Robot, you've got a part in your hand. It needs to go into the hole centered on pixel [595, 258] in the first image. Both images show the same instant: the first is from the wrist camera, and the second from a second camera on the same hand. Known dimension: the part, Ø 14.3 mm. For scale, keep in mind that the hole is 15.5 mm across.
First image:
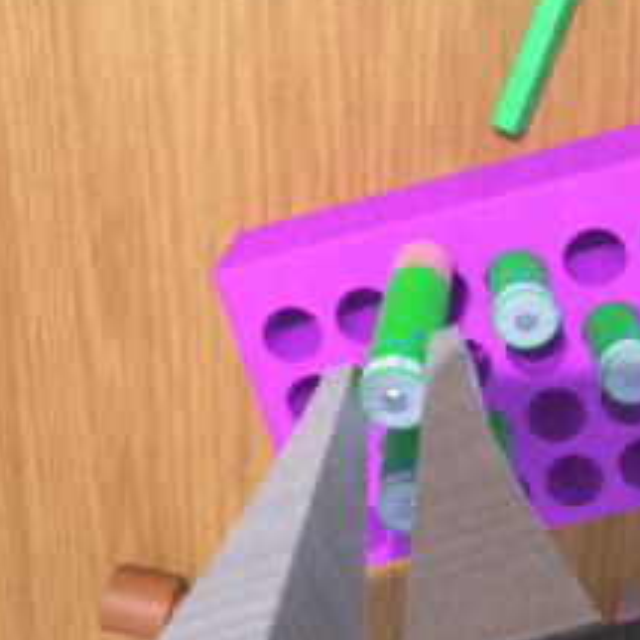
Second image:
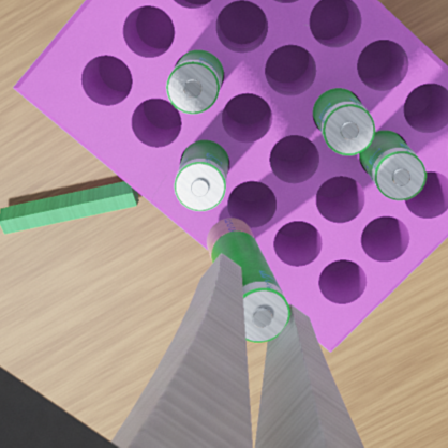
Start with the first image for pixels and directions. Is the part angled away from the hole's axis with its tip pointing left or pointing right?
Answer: Right
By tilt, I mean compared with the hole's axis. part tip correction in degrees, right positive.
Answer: -7
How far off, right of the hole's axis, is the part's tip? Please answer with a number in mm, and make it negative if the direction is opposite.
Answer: -40.6
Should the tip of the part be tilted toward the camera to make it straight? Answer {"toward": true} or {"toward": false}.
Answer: {"toward": false}
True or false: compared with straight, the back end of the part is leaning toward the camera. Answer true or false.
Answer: false
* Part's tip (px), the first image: (423, 265)
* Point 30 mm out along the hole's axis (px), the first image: (619, 309)
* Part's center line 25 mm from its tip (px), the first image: (410, 324)
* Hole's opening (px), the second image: (156, 122)
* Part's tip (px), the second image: (229, 239)
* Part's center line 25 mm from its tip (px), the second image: (243, 273)
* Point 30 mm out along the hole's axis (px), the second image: (142, 146)
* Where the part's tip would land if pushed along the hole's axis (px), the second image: (230, 232)
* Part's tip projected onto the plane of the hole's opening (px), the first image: (423, 256)
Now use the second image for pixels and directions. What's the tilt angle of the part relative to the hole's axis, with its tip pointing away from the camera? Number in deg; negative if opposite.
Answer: 3
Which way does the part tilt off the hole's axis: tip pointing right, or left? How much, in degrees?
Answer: 10 degrees left
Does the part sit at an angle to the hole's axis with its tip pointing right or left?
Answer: Left
